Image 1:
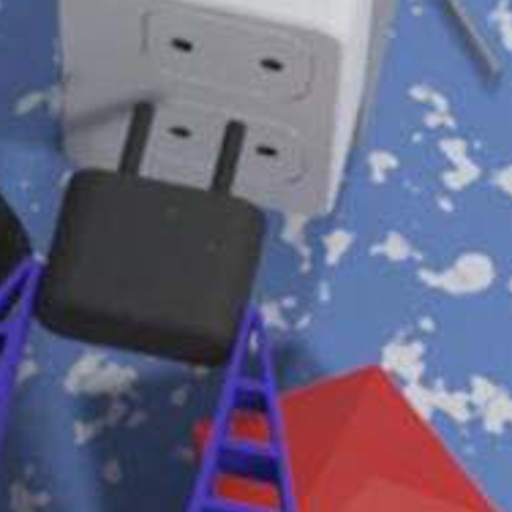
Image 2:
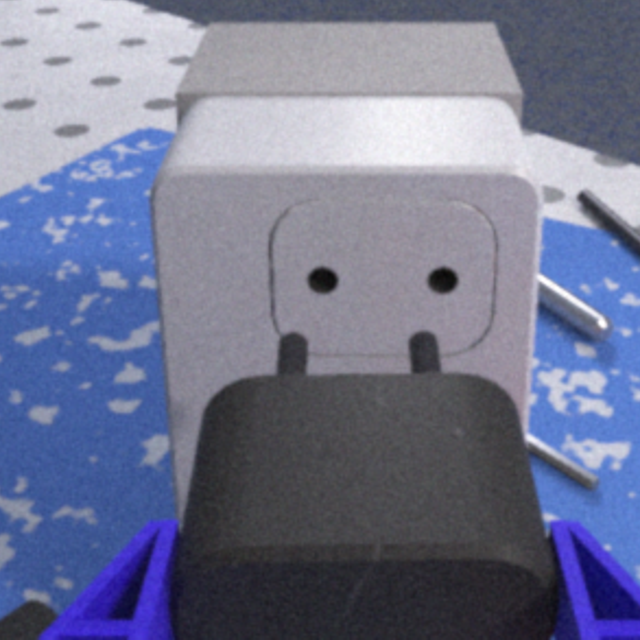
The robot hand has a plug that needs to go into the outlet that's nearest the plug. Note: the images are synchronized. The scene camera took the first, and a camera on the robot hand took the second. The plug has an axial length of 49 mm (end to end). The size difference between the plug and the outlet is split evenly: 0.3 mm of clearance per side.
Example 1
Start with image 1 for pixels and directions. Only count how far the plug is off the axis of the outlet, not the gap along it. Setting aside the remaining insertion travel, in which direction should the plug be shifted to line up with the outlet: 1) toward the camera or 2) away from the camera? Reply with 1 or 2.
1

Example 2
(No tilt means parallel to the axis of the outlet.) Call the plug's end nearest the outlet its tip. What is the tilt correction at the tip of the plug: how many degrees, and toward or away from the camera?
2.7° away from the camera

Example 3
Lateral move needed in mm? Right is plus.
3.5 mm
